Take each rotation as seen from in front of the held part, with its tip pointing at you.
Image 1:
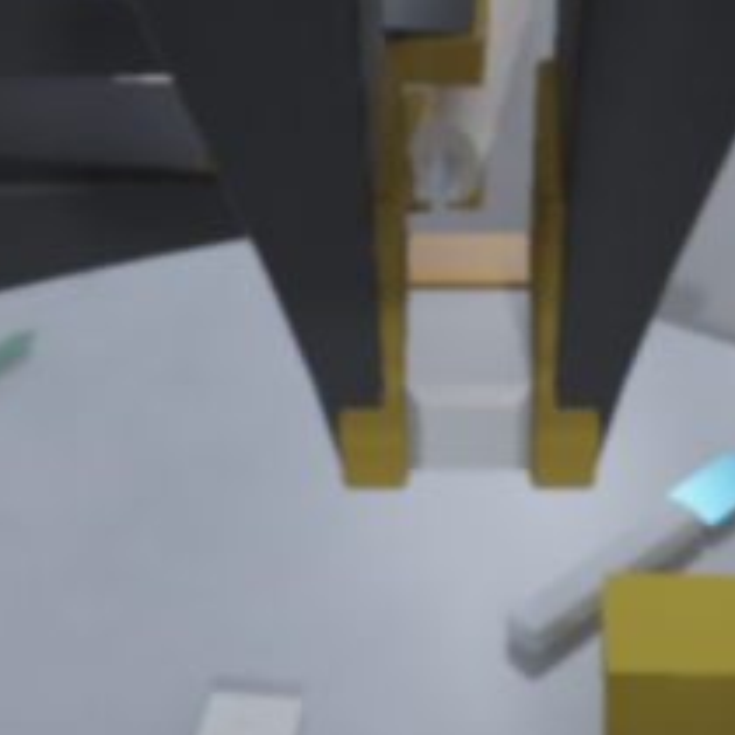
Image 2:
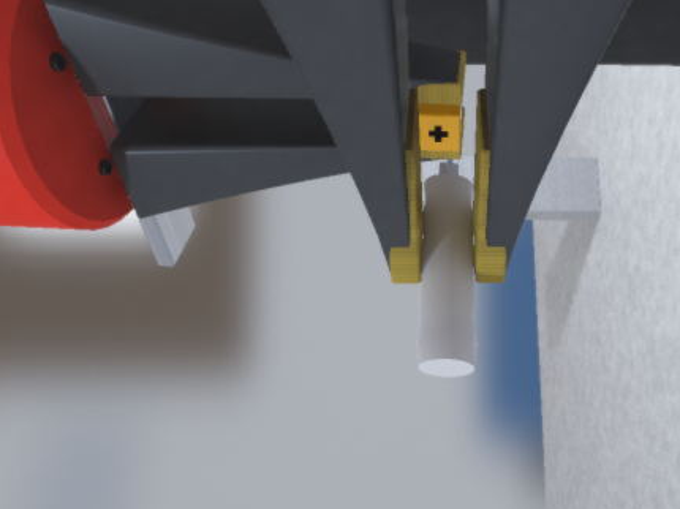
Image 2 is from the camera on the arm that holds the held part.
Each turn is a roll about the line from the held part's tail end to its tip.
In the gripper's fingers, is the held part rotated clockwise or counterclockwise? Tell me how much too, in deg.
8 degrees counterclockwise
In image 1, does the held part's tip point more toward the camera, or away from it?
Toward
